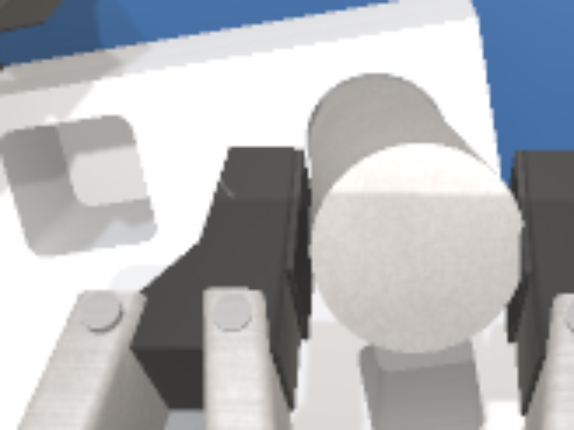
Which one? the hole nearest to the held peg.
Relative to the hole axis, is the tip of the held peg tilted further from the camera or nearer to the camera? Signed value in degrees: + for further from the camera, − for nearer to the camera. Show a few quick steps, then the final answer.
Tip at x=376, y=143
50 mm back along its center line: x=400, y=204
If it were straight, that would be at x=363, y=247
The difference has a component of 45.5 px nearer to the camera
At about 6.28 px/mm, that's 45.5 / 6.28 = 7.2 mm
Its rear end leans asin(7.2 / 50) = 8° that way, so its tip points further from the camera
Answer: 8
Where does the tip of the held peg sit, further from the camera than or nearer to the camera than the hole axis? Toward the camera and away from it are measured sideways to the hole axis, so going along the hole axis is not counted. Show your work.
Tip at x=376, y=143, hole at x=376, y=141
Gap along the axis ≈ 5.5 mm
Pushed straight in, it lands at x=377, y=134
Its miss has a component of 7.0 px nearer to the camera
Scale that way ≈ 4.6 px/mm
Offset = 7.0 / 4.6 = 1.5 mm
Answer: nearer
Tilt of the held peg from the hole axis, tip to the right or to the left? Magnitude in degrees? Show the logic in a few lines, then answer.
Tip at x=376, y=143
50 mm back along its center line: x=400, y=204
If it were straight, that would be at x=363, y=247
The difference has a component of 31.6 px to the right
At about 6.79 px/mm, that's 31.6 / 6.79 = 4.7 mm
Its rear end leans asin(4.7 / 50) = 5° that way, so its tip points to the left
Answer: 5 degrees left
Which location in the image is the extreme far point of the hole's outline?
x=368, y=207
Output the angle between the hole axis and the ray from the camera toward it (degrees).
18
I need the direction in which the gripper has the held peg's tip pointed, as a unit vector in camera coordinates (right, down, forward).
[-0.07, -0.13, 0.99]
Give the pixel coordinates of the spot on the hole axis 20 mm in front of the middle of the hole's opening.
x=372, y=175
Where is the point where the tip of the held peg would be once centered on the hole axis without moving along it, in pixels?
x=375, y=150
